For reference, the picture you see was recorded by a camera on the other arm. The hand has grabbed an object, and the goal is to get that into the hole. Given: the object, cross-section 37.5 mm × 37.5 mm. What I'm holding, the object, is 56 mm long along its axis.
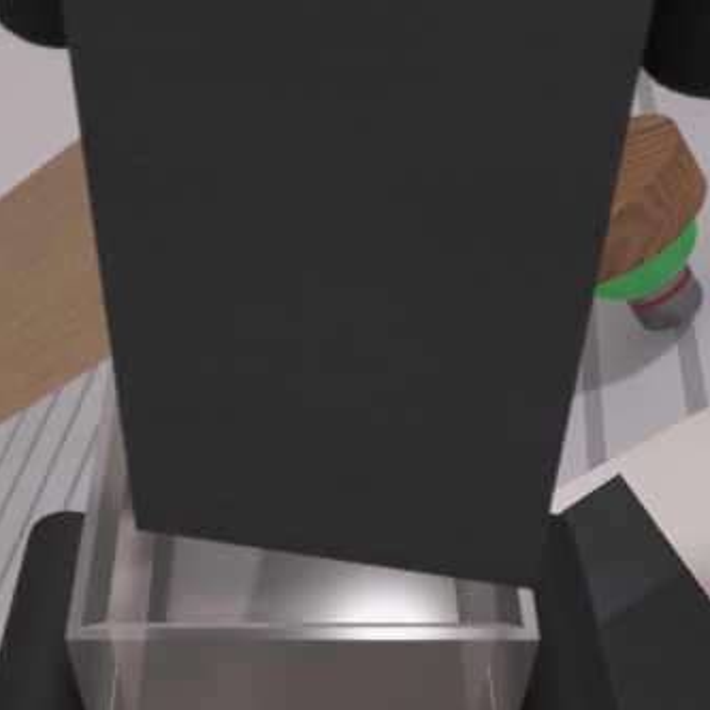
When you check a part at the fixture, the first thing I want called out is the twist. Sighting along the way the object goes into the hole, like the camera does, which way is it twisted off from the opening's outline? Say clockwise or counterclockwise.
clockwise
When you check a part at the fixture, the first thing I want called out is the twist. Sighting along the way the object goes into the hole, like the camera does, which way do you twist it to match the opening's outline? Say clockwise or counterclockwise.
counterclockwise
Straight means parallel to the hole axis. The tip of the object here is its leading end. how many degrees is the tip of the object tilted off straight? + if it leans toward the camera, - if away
+6.3°
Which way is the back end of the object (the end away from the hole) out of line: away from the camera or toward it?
Away from the camera
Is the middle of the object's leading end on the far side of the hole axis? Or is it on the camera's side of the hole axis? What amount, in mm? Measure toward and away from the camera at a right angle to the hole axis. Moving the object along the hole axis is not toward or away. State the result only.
2.0 mm to the camera's side
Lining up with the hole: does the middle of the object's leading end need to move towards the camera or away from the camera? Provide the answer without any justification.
away
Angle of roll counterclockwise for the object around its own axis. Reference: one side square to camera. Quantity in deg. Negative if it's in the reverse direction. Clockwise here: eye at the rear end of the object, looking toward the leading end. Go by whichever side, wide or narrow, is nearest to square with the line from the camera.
-8.2
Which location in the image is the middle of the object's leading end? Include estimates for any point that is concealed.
(364, 438)
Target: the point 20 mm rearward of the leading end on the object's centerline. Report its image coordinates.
(372, 270)
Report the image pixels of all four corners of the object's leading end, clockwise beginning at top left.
(239, 322), (549, 359), (525, 588), (146, 531)
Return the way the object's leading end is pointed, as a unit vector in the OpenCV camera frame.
[0.00, 0.71, 0.70]
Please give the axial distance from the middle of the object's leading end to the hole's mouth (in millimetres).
6.5
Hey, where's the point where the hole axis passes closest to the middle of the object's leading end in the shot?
(302, 423)
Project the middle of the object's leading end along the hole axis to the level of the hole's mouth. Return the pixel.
(362, 480)
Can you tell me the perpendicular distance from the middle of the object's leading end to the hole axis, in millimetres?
6.8
